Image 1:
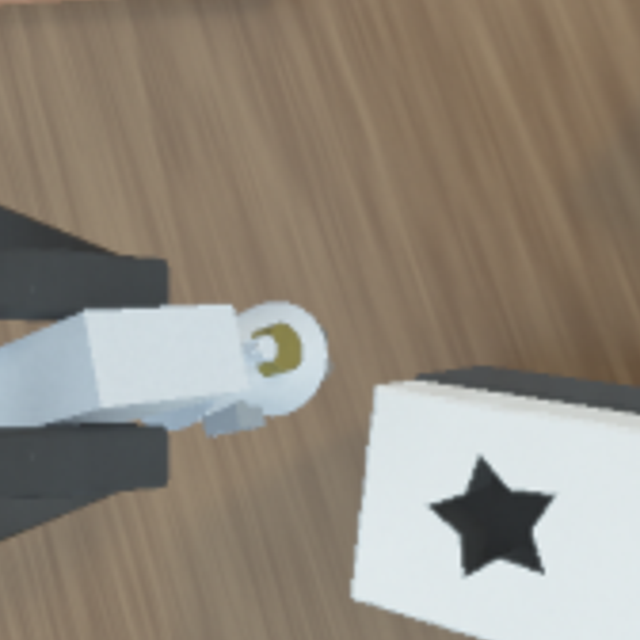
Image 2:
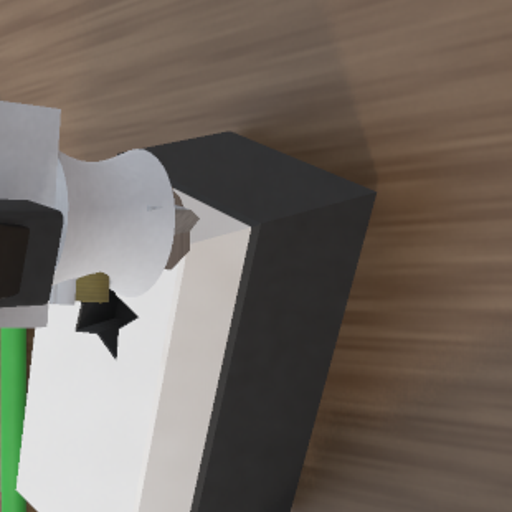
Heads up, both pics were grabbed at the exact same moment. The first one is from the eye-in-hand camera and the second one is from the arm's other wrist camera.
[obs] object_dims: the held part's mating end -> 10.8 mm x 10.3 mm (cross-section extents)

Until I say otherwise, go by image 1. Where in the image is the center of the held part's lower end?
(314, 355)
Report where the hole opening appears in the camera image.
(492, 521)
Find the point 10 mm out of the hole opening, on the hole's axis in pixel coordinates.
(456, 538)
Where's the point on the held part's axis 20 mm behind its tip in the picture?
(177, 368)
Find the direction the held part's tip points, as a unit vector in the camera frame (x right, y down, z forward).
[0.81, -0.08, 0.58]
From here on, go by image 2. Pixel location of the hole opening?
(100, 308)
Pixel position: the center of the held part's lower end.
(178, 226)
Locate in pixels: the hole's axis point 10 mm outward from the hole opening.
(41, 326)
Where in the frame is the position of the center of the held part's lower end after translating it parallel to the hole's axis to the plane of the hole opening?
(212, 217)
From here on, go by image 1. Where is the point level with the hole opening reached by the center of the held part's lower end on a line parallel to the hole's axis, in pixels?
(336, 353)
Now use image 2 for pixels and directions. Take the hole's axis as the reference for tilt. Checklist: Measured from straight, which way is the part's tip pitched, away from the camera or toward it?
The tip is pitched 5.3° away from the camera.
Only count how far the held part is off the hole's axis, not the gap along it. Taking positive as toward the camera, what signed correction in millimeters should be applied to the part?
-23.6 mm
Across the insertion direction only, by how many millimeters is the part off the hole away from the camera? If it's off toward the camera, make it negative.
-23.6 mm
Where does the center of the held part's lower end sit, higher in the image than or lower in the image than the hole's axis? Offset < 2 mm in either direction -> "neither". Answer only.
higher
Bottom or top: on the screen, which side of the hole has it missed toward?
top
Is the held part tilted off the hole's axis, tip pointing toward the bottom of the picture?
yes
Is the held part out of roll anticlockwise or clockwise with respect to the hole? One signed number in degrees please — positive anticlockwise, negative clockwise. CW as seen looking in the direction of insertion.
+20.5
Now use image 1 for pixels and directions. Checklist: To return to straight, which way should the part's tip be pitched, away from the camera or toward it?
The tip should be pitched 13.2° away from the camera.
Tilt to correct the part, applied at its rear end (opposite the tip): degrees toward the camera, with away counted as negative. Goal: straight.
13.2°
